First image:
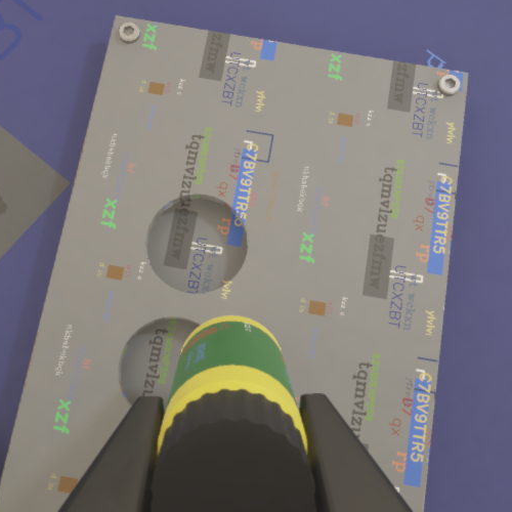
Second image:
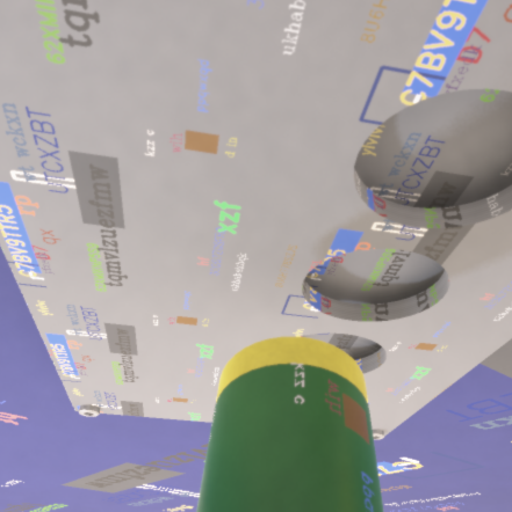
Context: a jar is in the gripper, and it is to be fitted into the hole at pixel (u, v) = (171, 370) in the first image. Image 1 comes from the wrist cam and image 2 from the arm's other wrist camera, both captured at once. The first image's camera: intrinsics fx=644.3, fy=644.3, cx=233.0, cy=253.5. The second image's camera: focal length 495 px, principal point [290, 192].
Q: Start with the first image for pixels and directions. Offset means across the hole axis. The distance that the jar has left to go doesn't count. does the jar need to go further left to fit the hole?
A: yes
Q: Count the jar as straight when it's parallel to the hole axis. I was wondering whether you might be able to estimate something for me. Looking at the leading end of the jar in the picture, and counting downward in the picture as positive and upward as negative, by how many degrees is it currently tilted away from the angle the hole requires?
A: -20.8°
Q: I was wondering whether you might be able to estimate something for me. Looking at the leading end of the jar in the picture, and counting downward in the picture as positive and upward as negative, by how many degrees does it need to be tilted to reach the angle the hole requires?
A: +20.8°
